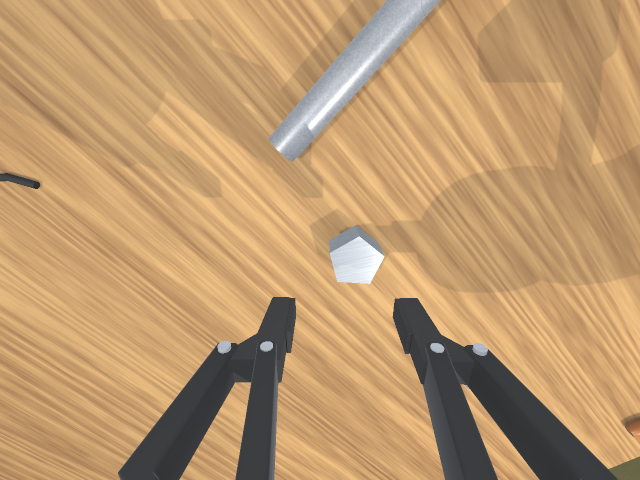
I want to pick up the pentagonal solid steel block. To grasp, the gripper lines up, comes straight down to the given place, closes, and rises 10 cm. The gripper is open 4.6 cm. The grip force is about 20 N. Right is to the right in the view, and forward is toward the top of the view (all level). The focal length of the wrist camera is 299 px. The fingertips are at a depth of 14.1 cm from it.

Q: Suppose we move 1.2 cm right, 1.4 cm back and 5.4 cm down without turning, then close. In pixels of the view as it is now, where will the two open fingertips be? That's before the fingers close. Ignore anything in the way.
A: (321, 276) and (391, 276)

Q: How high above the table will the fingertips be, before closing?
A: 1.6 cm

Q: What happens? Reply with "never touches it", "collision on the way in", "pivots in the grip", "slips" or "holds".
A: holds
